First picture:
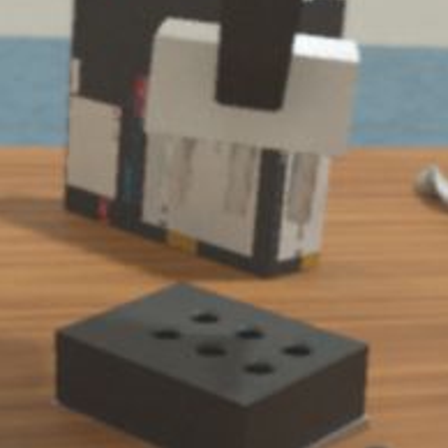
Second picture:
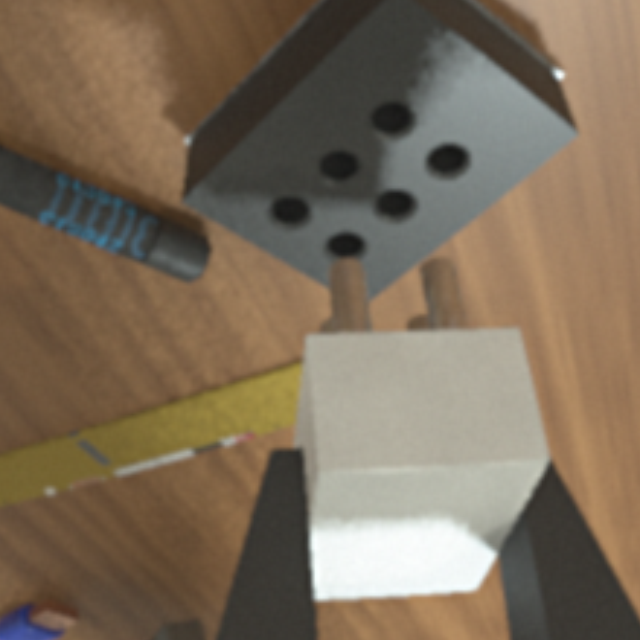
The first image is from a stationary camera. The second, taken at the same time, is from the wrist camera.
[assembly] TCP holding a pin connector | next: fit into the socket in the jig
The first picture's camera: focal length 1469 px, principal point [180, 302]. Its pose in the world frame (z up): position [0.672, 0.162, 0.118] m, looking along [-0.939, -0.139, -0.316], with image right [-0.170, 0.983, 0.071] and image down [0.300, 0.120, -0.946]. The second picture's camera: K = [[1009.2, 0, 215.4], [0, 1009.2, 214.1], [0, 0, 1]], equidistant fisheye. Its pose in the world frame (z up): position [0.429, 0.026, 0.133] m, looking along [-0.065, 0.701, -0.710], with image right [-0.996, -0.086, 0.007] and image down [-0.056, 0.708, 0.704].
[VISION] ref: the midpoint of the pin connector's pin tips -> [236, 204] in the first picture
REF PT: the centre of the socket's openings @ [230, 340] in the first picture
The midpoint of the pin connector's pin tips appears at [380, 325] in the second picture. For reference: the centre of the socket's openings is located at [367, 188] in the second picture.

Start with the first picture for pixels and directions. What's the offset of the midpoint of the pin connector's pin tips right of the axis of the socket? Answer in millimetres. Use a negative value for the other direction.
0

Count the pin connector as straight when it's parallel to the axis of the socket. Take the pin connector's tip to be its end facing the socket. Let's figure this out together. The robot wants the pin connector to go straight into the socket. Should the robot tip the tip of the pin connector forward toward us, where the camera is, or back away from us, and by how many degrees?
Back away from us, 4 degrees.

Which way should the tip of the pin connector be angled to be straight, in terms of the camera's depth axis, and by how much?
Away from the camera, 4°

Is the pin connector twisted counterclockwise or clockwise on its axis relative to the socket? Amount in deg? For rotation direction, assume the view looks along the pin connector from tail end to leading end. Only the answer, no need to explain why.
counterclockwise, 37 degrees

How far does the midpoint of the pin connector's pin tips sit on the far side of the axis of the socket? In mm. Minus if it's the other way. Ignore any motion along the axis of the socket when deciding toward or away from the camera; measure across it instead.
0
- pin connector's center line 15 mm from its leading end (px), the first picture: [247, 129]
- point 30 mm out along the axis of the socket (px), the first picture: [235, 198]
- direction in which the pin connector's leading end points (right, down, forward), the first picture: [-0.12, 0.94, 0.31]
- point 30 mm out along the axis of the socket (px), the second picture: [379, 331]
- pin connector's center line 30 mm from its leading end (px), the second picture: [407, 523]
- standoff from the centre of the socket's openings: 29 mm
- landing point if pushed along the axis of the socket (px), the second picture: [369, 189]
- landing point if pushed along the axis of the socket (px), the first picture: [232, 340]

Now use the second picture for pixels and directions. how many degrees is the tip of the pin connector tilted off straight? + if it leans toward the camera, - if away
+6°

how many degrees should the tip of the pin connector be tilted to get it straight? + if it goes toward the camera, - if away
-6°
